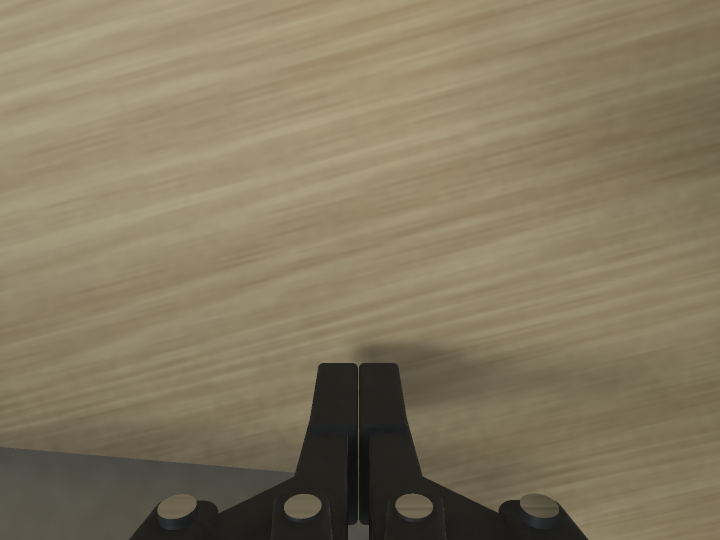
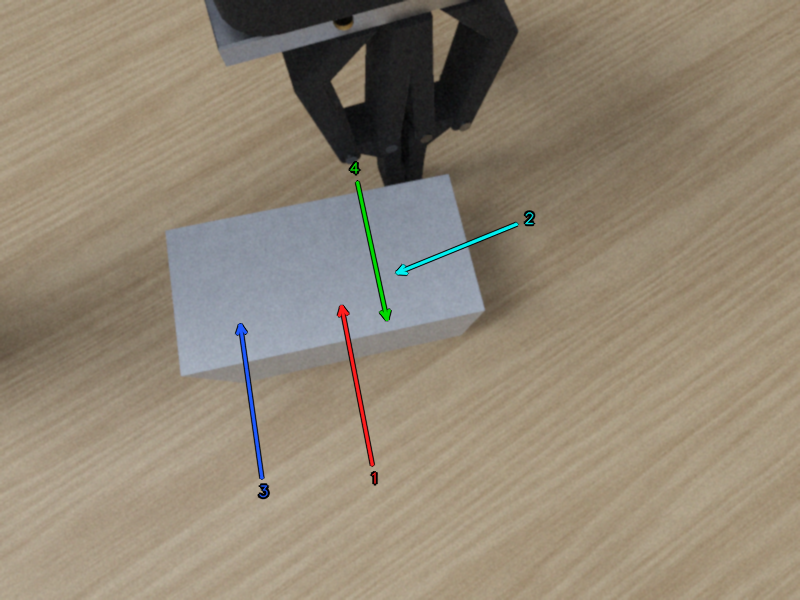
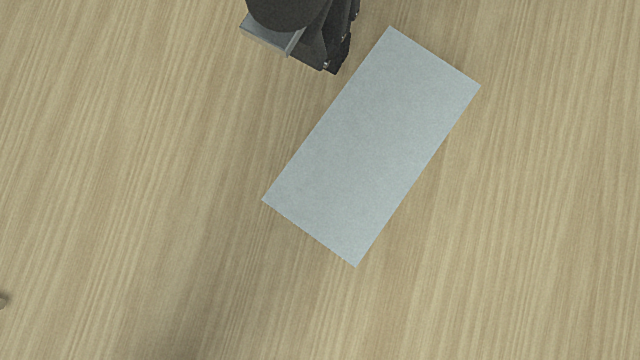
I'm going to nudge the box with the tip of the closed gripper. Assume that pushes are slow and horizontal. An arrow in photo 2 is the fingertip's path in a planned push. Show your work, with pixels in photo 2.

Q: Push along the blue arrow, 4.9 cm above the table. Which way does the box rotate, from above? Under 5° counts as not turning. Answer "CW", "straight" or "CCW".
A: Center of mass: [334, 290]
Path: [261, 477] to [240, 325]
Looking along the push, its line passes 3.3 cm left of the center of mass.
Pushing on the left turns it clockwise.
Answer: CW
